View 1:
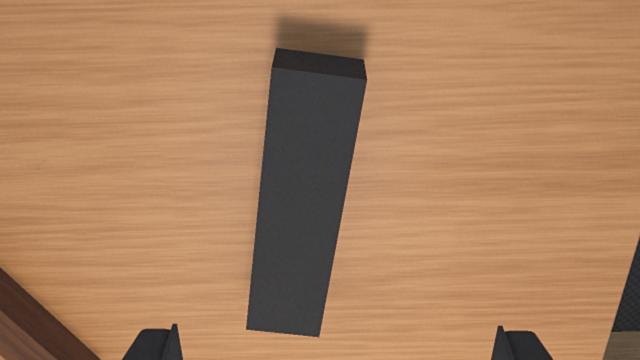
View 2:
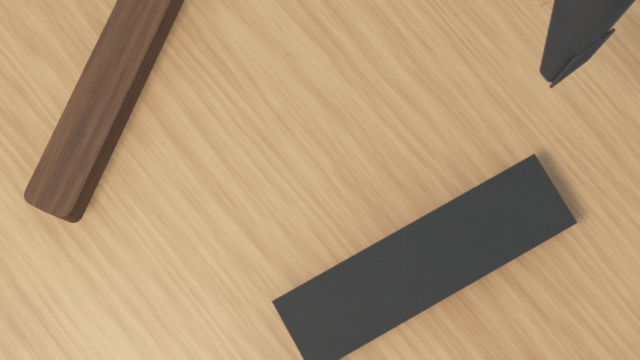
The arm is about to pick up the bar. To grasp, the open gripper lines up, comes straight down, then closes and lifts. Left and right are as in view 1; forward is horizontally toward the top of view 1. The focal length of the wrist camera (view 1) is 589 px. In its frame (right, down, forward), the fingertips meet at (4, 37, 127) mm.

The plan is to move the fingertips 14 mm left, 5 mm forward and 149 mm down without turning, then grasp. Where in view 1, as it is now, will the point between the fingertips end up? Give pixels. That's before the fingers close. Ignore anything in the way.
(298, 81)

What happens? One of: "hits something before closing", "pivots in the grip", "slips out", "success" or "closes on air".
success
